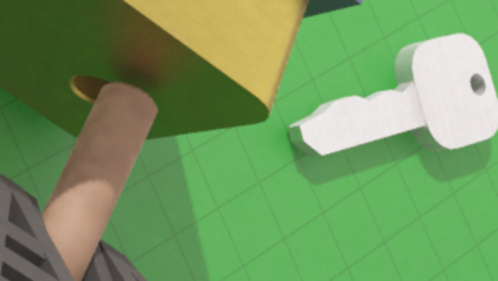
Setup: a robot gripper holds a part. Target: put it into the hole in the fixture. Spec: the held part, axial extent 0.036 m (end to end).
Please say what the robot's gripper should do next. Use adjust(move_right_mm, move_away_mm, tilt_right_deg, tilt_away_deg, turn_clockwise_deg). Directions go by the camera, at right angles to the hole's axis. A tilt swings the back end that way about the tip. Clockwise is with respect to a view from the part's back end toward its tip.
adjust(-3.7, 5.7, 3, 2, 0)
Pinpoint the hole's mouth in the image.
(101, 93)
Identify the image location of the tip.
(131, 96)
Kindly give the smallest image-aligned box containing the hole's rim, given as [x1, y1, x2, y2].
[72, 76, 130, 109]
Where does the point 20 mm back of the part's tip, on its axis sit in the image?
(69, 230)
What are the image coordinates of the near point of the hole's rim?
(105, 81)
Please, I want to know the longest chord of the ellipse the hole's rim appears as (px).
62 px
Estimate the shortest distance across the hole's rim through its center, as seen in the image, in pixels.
24 px
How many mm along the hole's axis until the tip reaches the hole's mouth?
1 mm
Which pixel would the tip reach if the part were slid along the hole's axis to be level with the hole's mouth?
(134, 87)
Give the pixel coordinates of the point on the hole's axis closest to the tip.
(97, 102)
